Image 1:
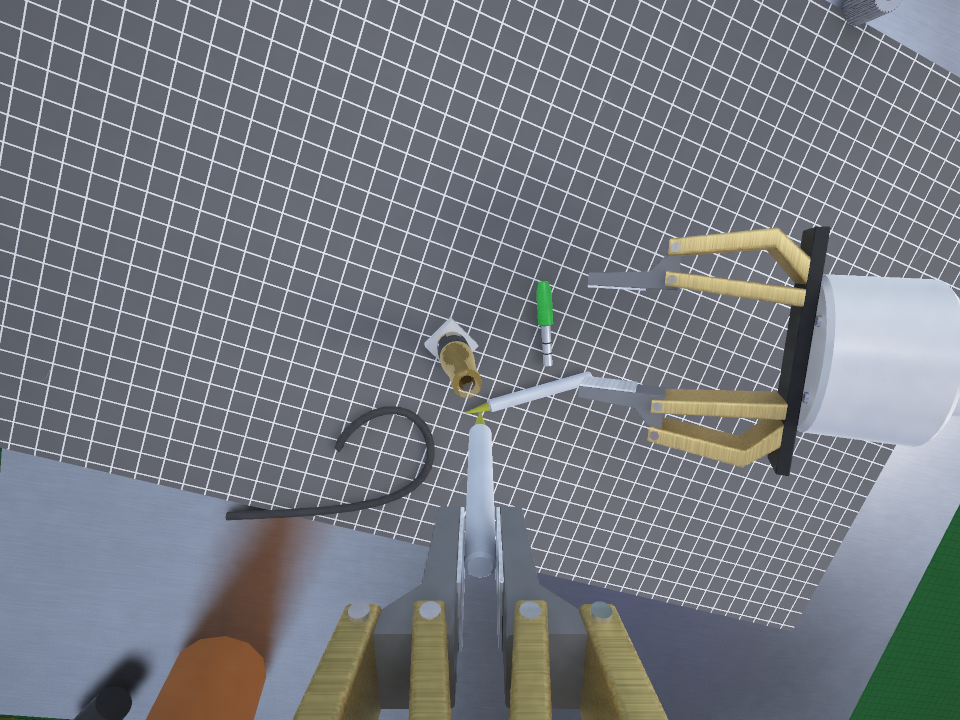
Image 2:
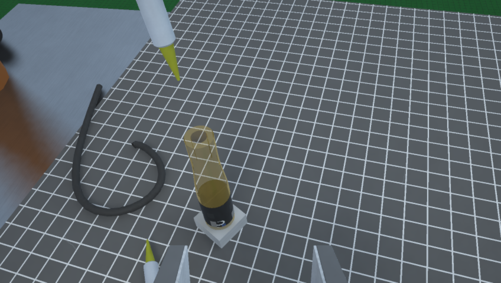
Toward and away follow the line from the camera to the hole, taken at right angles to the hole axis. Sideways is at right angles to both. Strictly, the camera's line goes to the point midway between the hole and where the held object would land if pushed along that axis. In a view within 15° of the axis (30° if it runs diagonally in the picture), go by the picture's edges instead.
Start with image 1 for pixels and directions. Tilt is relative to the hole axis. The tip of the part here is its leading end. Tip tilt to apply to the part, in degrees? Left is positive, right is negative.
+10°

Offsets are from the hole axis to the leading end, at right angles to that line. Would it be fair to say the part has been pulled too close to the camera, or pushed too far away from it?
pushed

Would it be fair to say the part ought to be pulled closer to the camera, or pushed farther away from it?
pulled

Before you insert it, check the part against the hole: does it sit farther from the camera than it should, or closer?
Farther

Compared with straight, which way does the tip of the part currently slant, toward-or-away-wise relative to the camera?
Toward the camera
